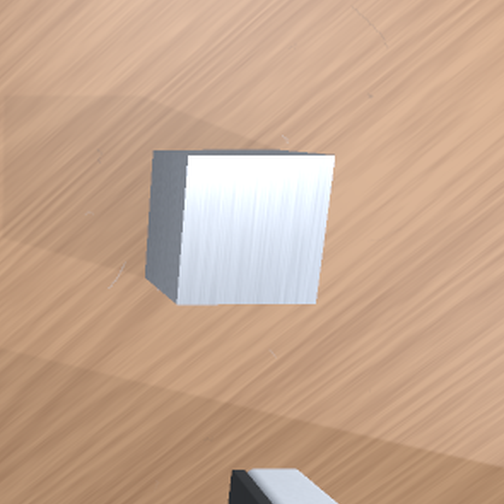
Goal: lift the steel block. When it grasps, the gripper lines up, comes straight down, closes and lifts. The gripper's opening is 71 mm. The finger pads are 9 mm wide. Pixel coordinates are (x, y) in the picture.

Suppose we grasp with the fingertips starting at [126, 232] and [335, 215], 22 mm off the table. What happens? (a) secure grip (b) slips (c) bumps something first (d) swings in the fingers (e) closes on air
a
